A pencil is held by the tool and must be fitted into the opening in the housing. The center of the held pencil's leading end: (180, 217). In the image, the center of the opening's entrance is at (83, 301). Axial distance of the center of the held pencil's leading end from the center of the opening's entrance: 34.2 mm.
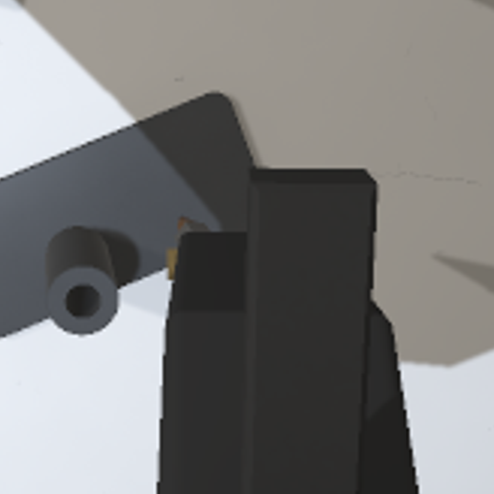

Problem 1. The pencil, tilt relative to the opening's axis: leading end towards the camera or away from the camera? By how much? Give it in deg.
Unclear from this view: somewhere between 26 deg towards and 2 deg away. A closer look or another angle would help.

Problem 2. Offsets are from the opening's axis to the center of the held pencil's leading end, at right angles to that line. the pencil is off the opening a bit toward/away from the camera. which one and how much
toward, 25.8 mm

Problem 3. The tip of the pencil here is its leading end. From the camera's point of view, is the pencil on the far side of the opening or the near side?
The near side

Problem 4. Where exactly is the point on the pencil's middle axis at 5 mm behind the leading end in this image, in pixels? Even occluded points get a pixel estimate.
(184, 223)

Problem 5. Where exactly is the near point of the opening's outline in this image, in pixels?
(77, 285)

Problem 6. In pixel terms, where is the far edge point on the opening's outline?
(88, 317)

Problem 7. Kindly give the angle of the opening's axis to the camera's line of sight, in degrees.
19 deg

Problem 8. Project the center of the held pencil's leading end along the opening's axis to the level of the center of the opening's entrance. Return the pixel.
(164, 190)
